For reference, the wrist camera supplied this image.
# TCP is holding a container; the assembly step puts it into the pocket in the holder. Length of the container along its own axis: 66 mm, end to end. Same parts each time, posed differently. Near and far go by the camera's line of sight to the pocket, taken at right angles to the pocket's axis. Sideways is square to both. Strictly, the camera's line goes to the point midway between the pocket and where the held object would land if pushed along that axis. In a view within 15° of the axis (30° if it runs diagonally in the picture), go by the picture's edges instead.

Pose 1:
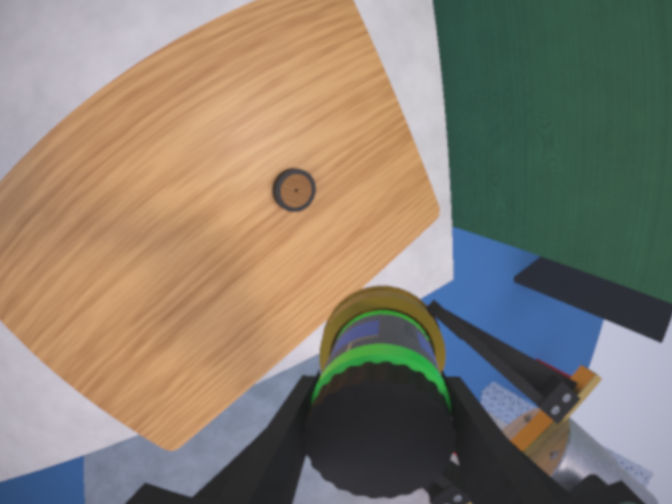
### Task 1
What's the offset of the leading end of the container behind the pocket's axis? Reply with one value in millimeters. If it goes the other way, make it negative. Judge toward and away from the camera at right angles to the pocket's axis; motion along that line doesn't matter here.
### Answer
-2.5
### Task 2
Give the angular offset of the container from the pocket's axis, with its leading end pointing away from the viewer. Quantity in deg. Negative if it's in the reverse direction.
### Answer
-1
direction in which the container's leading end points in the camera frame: [0.02, -0.02, 1.00]

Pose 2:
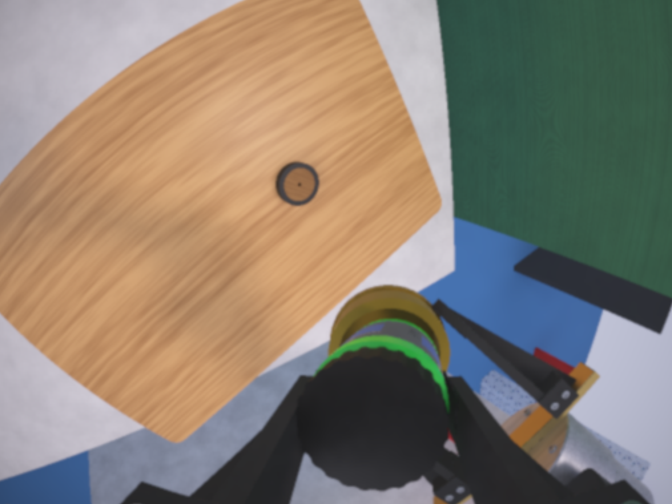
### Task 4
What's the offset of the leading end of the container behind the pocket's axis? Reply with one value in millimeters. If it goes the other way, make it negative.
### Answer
0.4
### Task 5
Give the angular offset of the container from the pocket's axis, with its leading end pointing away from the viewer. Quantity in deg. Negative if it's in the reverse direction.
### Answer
10
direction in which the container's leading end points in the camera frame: [0.11, 0.12, 0.99]

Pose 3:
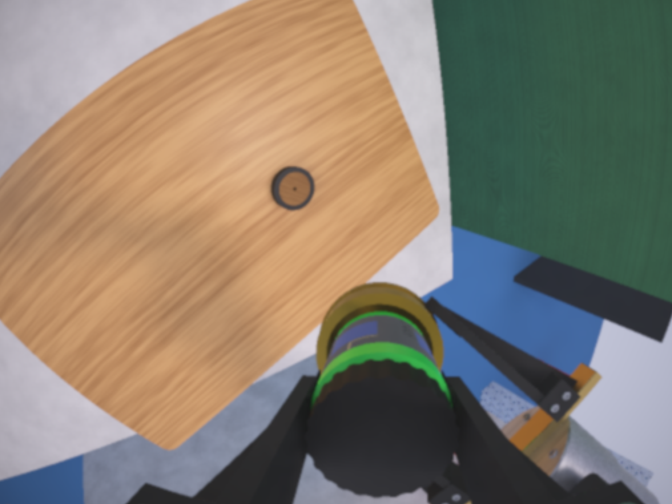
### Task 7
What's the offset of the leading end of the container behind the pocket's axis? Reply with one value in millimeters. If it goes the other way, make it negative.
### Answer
0.0
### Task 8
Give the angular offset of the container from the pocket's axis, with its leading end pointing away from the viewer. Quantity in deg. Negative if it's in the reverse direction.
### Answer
0
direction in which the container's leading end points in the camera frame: [-0.01, 0.00, 1.00]

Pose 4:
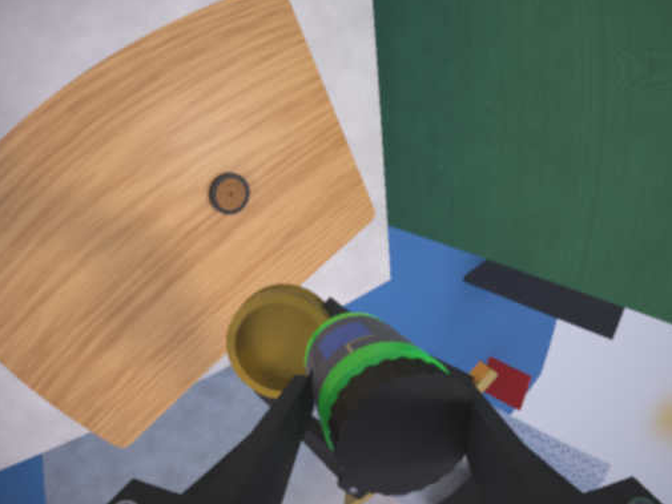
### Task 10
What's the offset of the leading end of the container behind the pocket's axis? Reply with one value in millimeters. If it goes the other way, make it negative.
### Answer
-9.0
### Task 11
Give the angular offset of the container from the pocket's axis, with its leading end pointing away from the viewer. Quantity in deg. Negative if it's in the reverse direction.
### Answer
2
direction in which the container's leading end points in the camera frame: [-0.29, 0.00, 0.96]

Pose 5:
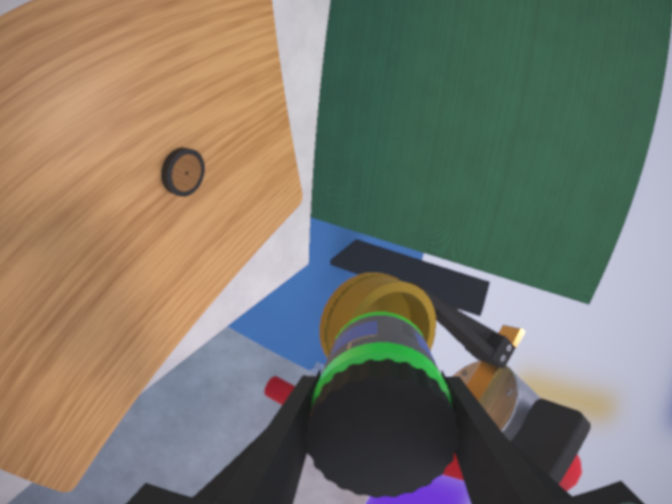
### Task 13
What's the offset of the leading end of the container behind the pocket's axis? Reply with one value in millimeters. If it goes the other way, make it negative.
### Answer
-14.7
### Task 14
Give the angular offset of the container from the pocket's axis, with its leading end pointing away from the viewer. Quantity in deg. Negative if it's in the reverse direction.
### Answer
30
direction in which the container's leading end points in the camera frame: [-0.01, 0.00, 1.00]

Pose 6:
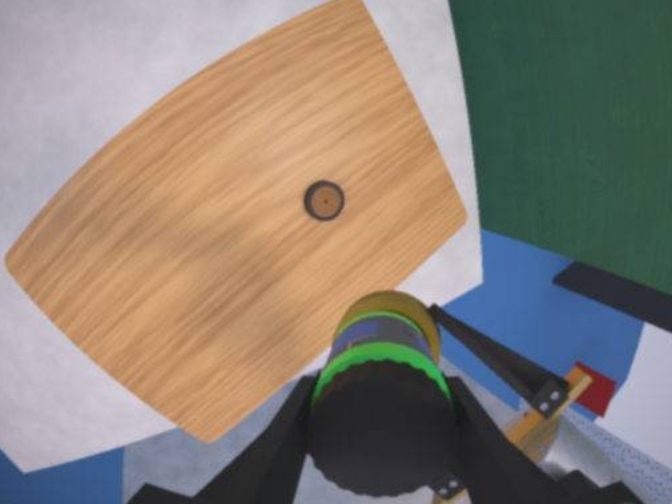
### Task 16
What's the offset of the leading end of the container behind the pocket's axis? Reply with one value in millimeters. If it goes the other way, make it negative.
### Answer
-7.3
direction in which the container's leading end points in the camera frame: [-0.01, 0.00, 1.00]

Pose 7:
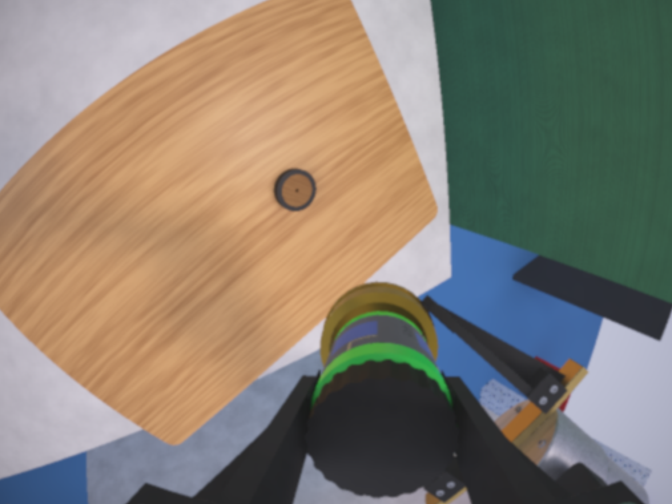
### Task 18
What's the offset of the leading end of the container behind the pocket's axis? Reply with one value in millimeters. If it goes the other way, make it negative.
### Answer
-1.9
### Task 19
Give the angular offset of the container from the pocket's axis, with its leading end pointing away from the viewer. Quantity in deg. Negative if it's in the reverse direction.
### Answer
0
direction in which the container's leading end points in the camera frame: [-0.01, -0.01, 1.00]

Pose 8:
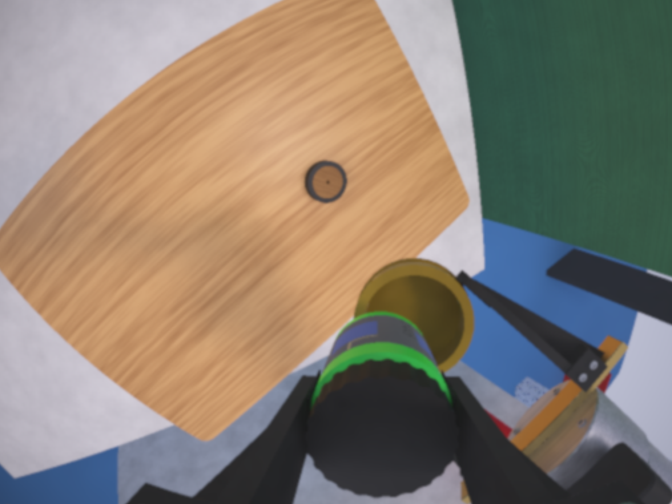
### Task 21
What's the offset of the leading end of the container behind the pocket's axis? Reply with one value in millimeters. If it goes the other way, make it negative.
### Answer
12.1
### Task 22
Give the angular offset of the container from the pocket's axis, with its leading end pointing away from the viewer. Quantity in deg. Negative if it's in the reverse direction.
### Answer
1
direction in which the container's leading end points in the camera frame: [-0.01, 0.00, 1.00]
